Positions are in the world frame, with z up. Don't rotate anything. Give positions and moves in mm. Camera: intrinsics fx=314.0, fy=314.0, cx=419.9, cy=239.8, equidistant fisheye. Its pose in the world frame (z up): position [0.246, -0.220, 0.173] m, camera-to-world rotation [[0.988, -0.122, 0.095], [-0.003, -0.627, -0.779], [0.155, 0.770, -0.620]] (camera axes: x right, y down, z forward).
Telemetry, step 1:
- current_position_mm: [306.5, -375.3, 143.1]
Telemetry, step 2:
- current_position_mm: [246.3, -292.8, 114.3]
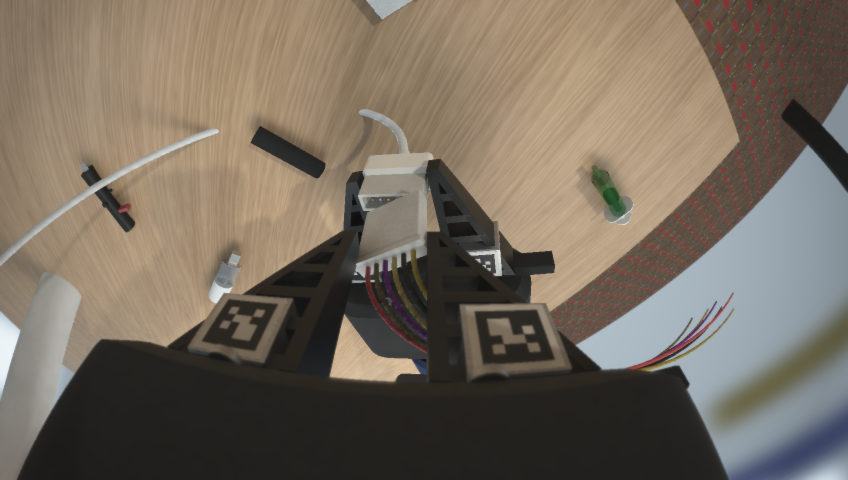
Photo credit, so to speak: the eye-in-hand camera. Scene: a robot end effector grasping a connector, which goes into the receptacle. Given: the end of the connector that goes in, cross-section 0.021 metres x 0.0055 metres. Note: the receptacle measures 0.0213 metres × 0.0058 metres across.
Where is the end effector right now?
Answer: [246.3, -292.8, 114.3]
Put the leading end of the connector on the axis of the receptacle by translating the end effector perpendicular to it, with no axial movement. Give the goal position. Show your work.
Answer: Now at [246.3, -292.8, 114.3]
Move by [-2.7, -3.0, -0.8]
x: 246.3 - 2.7 = 243.6
y: -292.8 - 3.0 = -295.8
z: 114.3 - 0.8 = 113.5
So: [243.6, -295.8, 113.5]
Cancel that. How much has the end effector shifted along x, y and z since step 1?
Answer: [-60.2, 82.5, -28.8]
